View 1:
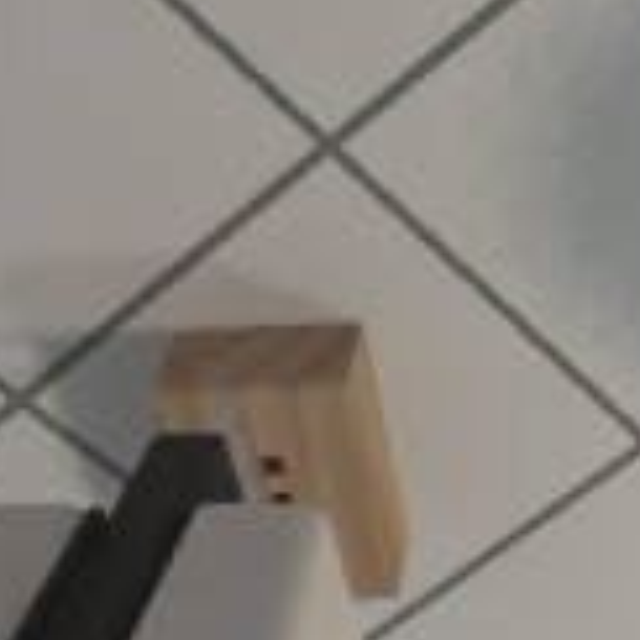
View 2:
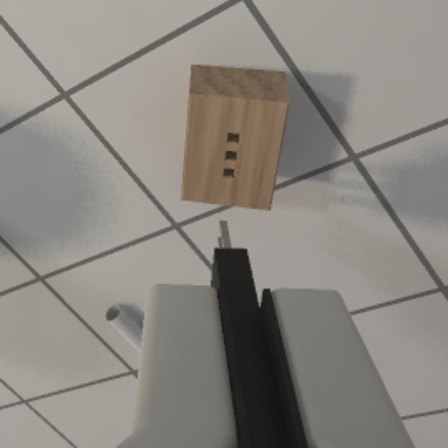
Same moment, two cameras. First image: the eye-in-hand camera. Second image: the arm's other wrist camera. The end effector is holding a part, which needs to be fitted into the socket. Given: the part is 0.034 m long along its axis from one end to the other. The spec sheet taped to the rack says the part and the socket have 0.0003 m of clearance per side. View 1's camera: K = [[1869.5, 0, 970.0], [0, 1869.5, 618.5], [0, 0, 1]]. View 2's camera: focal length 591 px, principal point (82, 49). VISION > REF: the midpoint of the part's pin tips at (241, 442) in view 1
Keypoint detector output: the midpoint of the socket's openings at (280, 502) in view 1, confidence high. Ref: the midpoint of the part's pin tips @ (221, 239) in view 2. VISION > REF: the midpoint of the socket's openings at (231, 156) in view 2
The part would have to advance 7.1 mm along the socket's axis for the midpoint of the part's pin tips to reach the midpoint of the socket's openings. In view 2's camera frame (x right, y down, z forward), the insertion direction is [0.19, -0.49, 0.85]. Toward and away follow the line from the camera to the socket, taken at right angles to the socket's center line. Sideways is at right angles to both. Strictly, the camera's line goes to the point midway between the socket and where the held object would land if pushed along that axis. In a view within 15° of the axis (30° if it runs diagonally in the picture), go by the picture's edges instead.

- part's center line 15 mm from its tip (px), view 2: (235, 326)
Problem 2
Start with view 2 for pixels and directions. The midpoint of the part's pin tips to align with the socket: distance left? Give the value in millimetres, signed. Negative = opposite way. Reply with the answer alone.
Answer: -1.9
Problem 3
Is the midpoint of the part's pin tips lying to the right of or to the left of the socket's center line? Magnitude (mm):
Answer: 1.9 mm left
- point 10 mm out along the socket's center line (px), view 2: (233, 201)
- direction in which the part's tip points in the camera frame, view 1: [0.00, -0.65, 0.76]
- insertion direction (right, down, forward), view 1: [-0.12, -0.64, 0.76]
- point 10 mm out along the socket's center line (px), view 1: (258, 581)
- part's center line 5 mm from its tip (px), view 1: (220, 483)
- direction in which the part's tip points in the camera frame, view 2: [0.07, -0.49, 0.87]
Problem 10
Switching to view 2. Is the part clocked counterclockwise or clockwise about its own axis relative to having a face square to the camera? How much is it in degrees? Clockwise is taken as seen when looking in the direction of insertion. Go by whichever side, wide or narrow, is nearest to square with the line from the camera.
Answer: 11° clockwise
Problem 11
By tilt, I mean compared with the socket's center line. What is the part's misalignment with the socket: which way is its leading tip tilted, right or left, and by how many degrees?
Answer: Left, 7 degrees
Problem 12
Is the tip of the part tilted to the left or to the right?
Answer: The tip is tilted to the left.
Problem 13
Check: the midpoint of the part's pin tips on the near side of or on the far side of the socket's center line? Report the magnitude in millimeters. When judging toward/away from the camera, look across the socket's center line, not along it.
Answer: 10.5 mm to the far side
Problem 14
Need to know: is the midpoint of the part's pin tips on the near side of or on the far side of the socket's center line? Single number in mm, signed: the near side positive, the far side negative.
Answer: -10.5
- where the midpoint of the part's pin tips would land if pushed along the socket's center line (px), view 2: (220, 206)
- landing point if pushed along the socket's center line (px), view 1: (258, 388)
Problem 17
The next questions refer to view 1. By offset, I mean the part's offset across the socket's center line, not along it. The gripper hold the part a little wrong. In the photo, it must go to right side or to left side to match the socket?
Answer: Right side
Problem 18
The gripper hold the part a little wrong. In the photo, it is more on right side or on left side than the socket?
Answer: Left side
